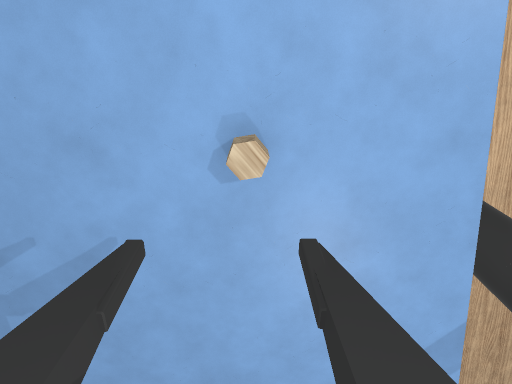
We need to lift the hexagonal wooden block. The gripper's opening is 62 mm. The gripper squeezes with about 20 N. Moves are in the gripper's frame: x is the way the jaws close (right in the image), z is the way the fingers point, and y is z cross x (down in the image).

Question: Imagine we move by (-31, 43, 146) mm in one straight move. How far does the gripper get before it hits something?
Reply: All the way

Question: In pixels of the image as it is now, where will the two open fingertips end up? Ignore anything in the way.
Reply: (165, 195) and (236, 195)
